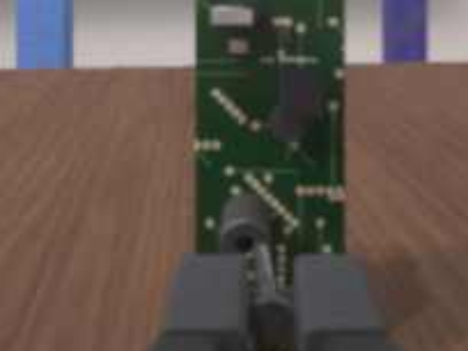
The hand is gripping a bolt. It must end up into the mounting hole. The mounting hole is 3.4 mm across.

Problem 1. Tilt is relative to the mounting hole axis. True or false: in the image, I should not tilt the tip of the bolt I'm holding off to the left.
True
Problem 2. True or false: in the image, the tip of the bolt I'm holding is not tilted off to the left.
False
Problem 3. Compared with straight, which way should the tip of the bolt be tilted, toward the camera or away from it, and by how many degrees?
Away from the camera, 5°
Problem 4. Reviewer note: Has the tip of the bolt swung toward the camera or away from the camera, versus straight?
The tip has swung 5° toward the camera.
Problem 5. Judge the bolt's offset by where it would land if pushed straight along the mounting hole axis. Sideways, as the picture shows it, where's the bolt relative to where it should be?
Too far right
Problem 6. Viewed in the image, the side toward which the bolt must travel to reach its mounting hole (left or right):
Left
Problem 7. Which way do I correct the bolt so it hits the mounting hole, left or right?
left
